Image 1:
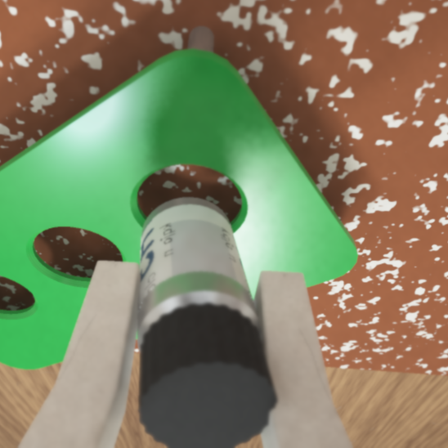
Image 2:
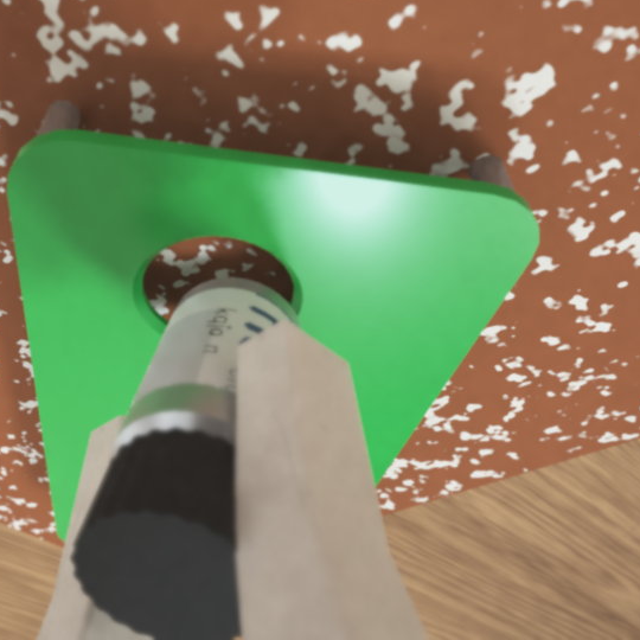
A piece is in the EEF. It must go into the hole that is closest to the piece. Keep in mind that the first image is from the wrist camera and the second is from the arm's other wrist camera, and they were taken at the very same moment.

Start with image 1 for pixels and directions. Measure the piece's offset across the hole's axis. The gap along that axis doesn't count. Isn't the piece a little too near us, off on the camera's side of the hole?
No
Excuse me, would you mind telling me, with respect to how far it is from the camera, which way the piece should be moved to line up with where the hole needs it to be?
Nearer the camera
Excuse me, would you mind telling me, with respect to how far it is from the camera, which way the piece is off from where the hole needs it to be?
Too far from the camera
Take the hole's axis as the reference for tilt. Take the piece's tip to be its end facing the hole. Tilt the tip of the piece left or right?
Right
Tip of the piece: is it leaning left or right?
Left.
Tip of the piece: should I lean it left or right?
Right.
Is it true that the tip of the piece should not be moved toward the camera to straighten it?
No
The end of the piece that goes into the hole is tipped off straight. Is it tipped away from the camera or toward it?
away
